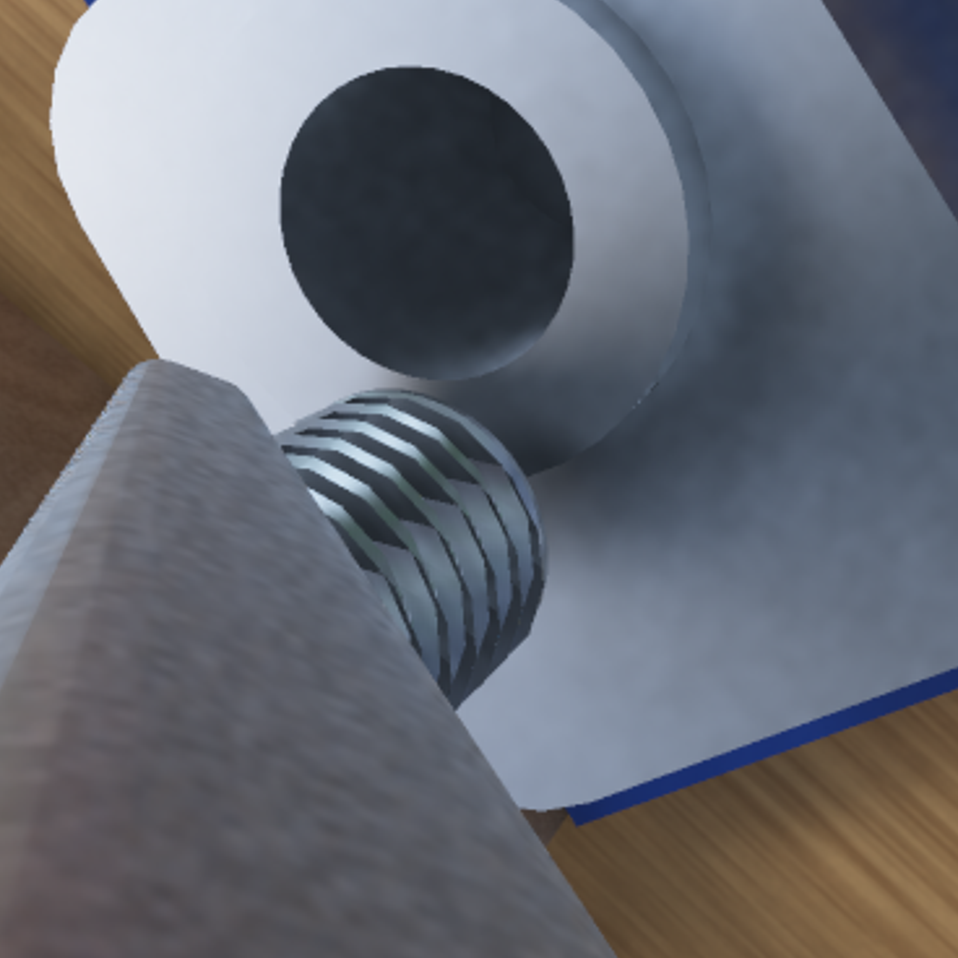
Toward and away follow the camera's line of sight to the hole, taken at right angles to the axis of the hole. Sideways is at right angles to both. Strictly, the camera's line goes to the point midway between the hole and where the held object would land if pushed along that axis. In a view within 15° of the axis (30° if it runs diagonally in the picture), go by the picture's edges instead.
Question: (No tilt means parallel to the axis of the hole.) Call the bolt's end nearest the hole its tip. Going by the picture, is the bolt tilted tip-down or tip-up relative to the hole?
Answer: tip-down
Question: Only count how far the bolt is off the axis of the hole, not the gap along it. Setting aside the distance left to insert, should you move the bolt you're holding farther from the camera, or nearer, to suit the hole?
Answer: Nearer
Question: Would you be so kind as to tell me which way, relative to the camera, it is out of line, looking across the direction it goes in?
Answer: Away from the camera
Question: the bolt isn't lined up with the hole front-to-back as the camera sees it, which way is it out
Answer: back, away from the camera
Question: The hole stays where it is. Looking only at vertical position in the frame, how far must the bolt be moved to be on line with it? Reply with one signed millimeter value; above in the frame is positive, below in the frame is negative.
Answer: +12.1 mm
